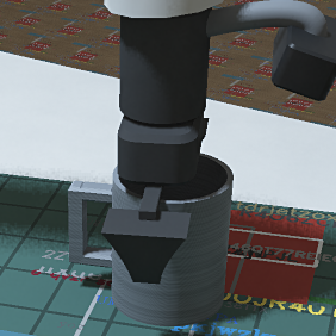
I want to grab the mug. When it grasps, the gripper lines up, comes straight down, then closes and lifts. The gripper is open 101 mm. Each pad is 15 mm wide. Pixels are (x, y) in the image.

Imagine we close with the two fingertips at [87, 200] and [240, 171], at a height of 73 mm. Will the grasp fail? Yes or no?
No
